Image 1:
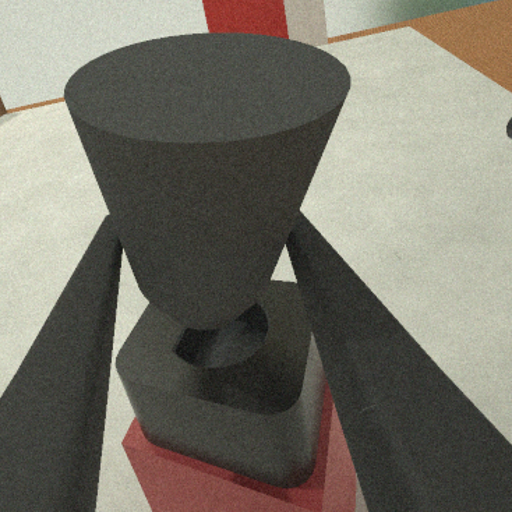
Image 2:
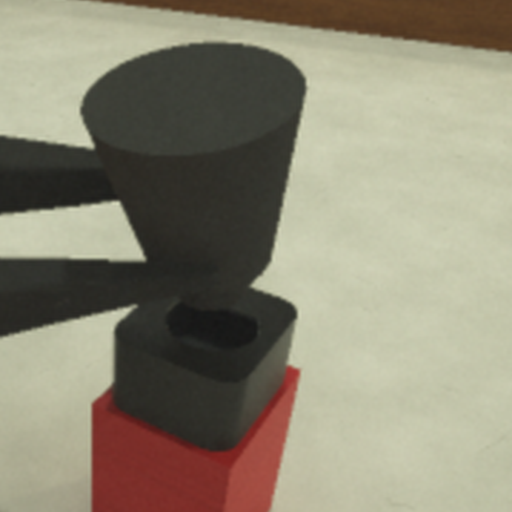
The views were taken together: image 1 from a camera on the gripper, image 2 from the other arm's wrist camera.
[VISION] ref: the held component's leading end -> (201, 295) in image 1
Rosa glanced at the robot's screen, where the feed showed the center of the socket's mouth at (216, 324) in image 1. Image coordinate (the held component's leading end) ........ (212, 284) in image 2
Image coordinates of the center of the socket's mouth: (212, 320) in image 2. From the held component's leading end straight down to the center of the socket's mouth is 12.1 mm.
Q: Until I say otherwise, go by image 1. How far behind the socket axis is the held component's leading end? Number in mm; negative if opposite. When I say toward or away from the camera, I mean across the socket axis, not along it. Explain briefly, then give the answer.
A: Image 1: tip at (201, 295), socket at (216, 324)
Image 2: tip at (212, 284), socket at (212, 320)
Let g be the gap along the axis, d the offset away from image 1's camera, and s the offset to the right in image 1
s ≈ -1.7 mm
In image 1 it looks 8.0 mm out along the axis: 0.73 g + 0.69 d + 0.01 s = 8.0
In image 2 it looks -1.3 mm across the axis (right is positive): 0.99 d + 0.13 s = -1.3
Solving: g = 12.0 mm, d = -1.1 mm
So: -1.1
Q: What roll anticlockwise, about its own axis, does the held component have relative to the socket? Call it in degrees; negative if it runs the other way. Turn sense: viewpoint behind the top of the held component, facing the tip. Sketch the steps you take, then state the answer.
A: Across its tip, its midline runs from (172, 285) to (233, 305)
Matched to the socket, that would run from (172, 285) to (233, 304)
So it's rolled about 1° clockwise
So: -1
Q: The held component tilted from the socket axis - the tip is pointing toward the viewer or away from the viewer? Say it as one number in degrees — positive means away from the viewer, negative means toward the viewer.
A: 11
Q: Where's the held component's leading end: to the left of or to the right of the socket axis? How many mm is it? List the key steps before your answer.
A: Tip at (201, 295), socket at (216, 324)
Gap along the axis ≈ 12.1 mm
Pushed straight in, it lands at (211, 328)
Its miss has a component of 6.1 px to the left
Scale that way ≈ 3.52 px/mm
Offset = 6.1 / 3.52 = 1.7 mm
So: 1.7 mm left
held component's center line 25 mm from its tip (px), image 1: (202, 224)
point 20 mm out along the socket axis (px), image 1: (200, 267)
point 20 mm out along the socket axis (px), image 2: (218, 264)
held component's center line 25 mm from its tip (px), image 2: (204, 218)
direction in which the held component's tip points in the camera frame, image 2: [0.19, 0.68, 0.70]
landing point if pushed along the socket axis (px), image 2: (208, 317)
